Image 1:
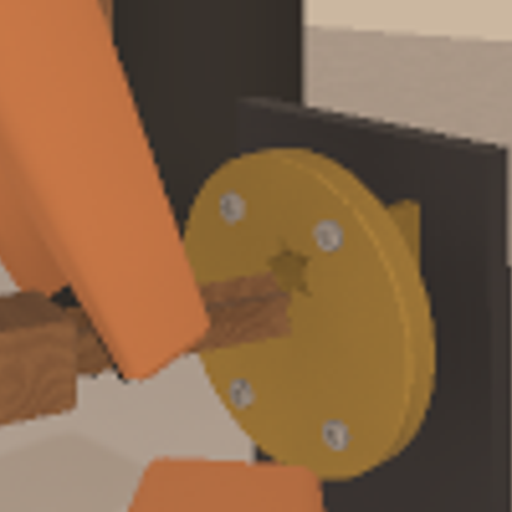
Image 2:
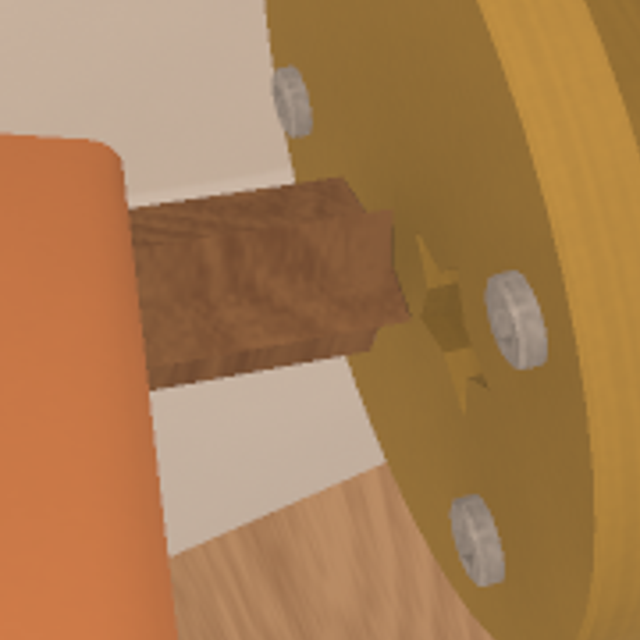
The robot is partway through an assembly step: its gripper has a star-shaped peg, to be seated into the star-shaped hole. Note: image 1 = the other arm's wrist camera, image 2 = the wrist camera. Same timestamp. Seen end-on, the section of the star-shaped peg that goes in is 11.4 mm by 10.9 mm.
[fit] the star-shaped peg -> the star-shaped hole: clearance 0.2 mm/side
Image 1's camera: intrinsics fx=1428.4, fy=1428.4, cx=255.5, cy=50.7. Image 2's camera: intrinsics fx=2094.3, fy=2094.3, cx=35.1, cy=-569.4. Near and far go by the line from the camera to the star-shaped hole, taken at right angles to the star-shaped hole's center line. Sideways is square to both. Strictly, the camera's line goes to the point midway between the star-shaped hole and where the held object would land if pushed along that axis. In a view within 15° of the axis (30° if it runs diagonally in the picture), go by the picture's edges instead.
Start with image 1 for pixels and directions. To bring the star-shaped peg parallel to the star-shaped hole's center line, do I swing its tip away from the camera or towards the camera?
away
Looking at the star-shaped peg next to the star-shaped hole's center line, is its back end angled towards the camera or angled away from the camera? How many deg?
away, 10 degrees
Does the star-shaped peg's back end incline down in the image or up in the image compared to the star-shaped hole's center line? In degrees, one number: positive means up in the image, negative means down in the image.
8
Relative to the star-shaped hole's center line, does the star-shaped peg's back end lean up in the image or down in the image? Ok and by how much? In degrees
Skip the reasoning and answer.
up, 8 degrees
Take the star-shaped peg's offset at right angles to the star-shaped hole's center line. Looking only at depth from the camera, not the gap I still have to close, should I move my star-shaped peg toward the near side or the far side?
Toward the near side.
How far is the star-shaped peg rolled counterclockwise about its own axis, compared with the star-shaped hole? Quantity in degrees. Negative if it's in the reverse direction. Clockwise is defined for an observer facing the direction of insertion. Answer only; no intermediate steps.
-2
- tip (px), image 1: (278, 305)
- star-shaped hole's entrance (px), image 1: (289, 269)
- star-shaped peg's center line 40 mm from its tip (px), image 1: (66, 346)
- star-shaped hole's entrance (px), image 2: (448, 323)
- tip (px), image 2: (371, 262)
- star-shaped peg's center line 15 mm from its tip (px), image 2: (172, 295)
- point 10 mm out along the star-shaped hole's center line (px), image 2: (307, 359)
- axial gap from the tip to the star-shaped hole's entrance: 3.2 mm
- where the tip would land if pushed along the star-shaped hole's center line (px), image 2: (415, 251)
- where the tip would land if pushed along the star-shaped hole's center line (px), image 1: (291, 300)
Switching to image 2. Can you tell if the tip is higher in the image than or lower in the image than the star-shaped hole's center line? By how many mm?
higher, 4.8 mm
